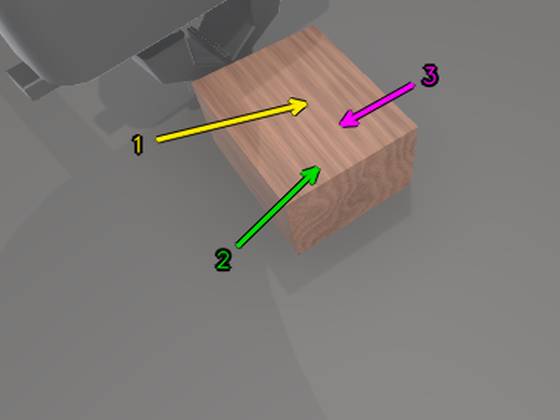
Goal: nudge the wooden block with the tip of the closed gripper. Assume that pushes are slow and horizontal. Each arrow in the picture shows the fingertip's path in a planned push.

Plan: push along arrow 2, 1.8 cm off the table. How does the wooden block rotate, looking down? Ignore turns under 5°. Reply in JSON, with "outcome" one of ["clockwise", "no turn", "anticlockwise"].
{"outcome": "anticlockwise"}
